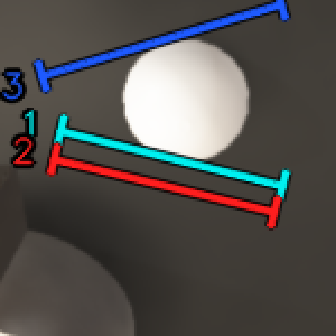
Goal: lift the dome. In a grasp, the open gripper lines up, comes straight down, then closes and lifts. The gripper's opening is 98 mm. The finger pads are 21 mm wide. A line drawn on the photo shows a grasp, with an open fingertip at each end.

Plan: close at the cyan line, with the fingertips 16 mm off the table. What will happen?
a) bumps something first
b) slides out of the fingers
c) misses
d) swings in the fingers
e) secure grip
b
